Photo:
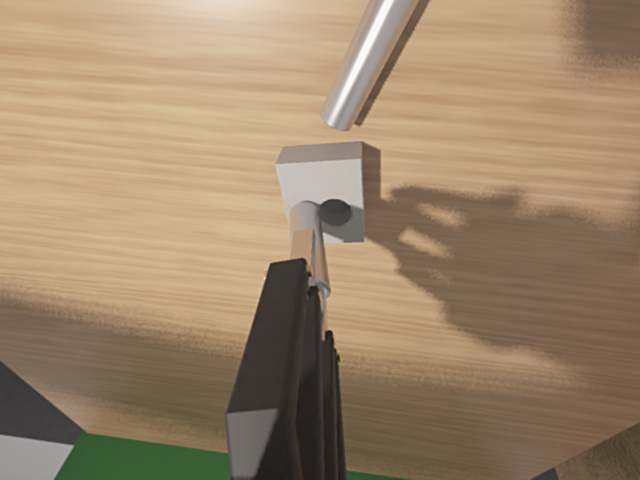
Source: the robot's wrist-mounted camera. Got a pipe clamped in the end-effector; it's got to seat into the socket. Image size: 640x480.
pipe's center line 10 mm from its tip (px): (305, 225)
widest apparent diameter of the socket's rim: 34 px
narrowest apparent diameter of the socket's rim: 27 px
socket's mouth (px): (335, 213)
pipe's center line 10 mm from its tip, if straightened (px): (302, 225)
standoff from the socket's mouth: 3.4 mm
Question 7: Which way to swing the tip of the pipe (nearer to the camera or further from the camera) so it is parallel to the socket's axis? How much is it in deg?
nearer, 3°
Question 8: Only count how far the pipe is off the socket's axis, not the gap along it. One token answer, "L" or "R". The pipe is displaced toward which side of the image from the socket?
L
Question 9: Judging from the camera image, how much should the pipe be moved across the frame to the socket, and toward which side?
18.0 mm toward the right
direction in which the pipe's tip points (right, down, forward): [-0.08, -0.63, 0.77]
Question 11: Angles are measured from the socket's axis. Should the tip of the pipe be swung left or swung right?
It should be swung right.
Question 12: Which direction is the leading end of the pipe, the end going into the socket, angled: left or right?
left
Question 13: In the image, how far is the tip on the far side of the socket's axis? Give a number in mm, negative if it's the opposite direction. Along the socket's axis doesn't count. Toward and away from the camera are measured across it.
2.8
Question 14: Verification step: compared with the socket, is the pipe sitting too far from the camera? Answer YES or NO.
YES
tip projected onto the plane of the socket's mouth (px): (305, 211)
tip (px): (304, 215)
